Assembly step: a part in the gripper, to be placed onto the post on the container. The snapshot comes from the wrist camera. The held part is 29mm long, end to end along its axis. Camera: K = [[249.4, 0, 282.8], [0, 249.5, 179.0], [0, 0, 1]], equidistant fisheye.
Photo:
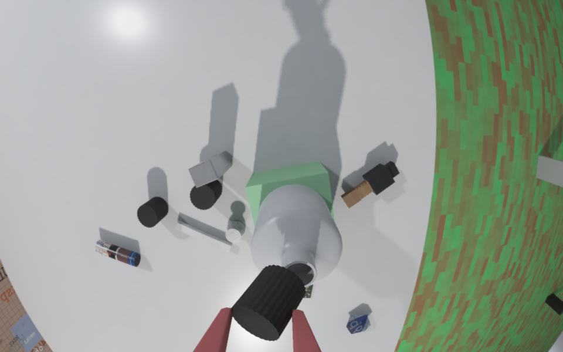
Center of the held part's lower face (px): [283, 283]
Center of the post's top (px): [299, 275]
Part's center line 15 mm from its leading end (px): [268, 303]
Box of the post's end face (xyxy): [280, 260, 317, 289]
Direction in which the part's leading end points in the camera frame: [0.45, -0.40, 0.80]
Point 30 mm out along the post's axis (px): [302, 314]
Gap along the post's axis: 6.4 mm
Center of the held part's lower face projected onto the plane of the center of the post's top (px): [283, 276]
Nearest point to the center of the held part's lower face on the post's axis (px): [299, 282]
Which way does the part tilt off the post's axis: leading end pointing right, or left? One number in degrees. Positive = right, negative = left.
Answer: 27
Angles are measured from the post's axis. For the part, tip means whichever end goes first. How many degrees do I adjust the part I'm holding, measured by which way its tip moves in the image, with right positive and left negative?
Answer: -27°
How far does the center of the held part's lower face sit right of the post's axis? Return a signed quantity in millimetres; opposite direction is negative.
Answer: -8.5
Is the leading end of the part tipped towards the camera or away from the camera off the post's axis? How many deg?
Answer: 11 degrees towards
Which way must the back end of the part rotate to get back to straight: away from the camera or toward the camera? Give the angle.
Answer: Toward the camera, 11°
